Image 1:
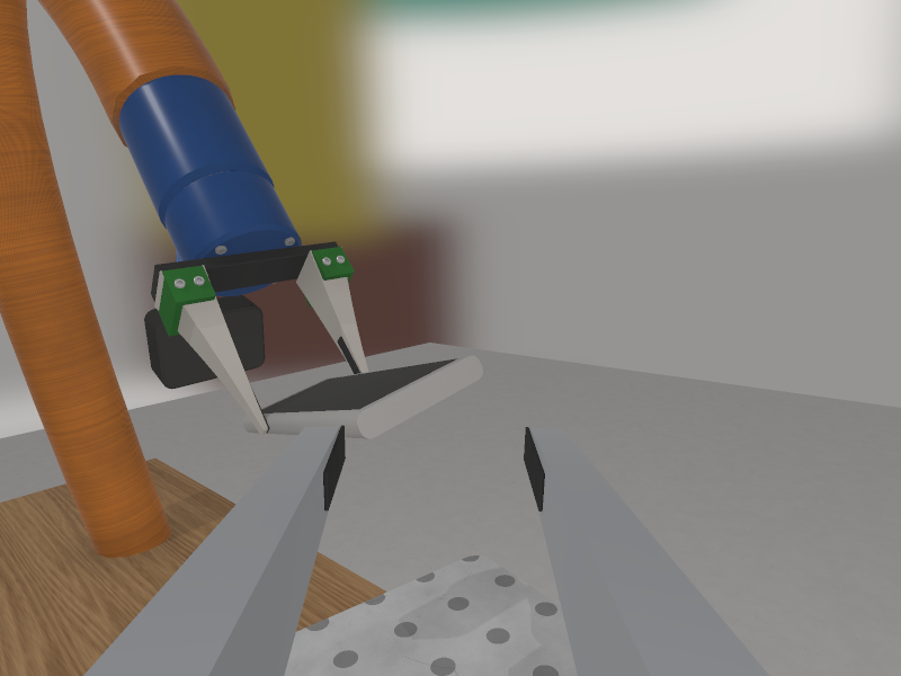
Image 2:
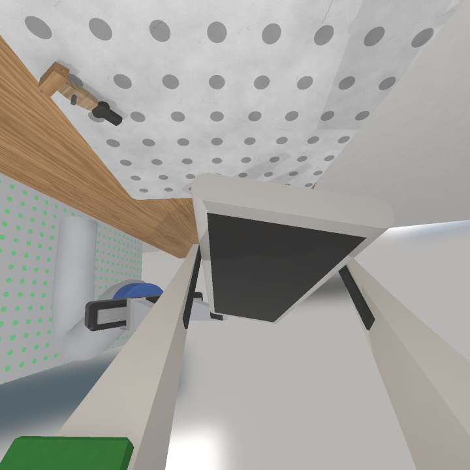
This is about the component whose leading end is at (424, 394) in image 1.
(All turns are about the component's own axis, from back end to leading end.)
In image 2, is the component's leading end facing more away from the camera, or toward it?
Away
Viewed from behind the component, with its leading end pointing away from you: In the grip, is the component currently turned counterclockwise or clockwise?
Clockwise
